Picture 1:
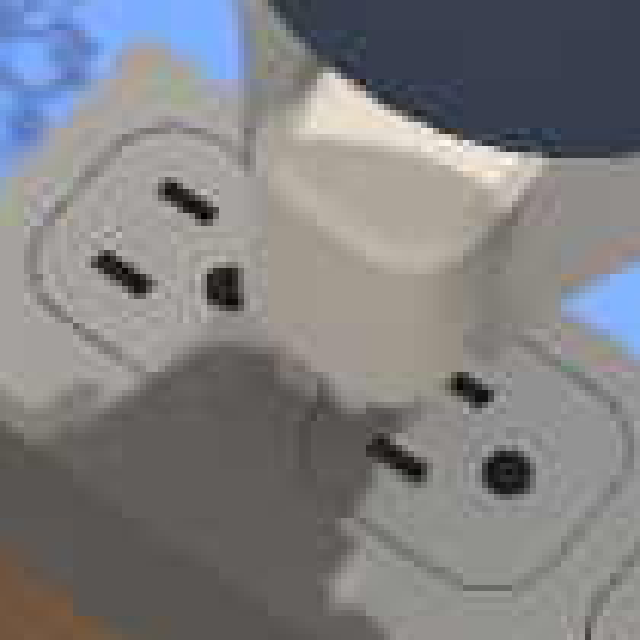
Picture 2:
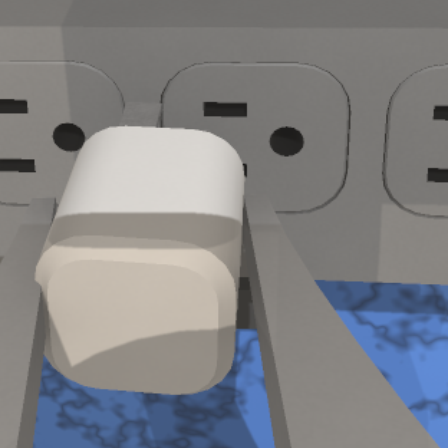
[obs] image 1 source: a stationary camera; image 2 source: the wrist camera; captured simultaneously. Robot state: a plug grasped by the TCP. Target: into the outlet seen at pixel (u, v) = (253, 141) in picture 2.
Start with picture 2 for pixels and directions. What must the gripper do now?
Turn the plug 2° anticlockwise, as seen from its tail end. Move the plug 14.6 mm to the right and 1.4 mm toward the viewer. Then slide it straight in.
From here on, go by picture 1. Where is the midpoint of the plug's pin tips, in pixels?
[366, 373]
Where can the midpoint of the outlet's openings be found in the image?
[465, 446]
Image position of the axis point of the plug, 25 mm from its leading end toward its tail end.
[382, 263]
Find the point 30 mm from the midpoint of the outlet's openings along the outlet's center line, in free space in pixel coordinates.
[490, 315]
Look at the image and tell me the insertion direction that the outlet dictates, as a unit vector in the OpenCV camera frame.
[0.00, 0.48, 0.88]
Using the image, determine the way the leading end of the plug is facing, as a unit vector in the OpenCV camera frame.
[0.00, 0.48, 0.88]
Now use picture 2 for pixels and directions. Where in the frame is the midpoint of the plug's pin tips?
[172, 137]
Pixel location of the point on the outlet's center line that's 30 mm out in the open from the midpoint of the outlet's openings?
[248, 239]
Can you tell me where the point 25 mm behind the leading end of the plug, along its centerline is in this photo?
[156, 215]
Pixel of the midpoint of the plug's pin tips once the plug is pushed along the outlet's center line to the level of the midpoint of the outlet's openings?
[173, 136]
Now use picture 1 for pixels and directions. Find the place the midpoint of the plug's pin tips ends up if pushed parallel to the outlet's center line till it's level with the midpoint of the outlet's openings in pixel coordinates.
[366, 374]
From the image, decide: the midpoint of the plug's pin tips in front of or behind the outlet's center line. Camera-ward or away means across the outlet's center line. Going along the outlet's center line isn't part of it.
behind
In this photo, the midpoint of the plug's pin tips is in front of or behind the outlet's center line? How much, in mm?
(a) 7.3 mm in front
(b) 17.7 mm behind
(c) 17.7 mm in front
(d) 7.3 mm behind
d
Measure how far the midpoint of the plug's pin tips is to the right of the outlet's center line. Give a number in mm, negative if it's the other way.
-12.8
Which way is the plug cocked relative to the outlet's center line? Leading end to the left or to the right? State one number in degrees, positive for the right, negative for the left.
0
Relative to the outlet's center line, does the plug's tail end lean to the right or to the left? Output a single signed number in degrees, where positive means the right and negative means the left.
0
